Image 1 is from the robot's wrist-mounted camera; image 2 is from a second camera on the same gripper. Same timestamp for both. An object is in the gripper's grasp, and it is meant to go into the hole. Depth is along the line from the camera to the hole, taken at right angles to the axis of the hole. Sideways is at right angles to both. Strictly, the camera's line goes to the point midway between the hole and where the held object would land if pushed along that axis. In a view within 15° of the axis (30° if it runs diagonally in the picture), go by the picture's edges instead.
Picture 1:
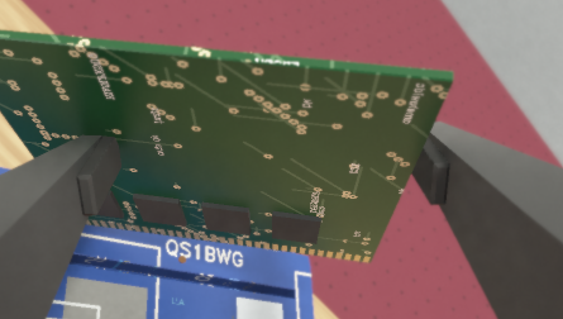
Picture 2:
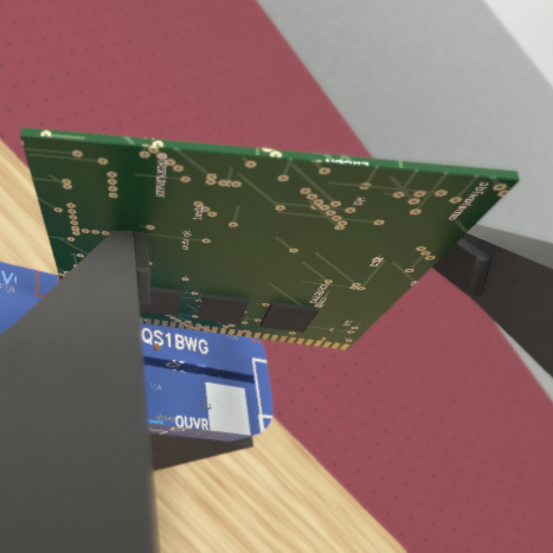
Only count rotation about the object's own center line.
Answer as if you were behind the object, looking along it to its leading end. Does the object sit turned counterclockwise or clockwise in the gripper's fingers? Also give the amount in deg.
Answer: Clockwise, 10 degrees
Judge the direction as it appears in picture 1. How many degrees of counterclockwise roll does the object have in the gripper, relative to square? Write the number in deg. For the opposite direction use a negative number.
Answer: -10
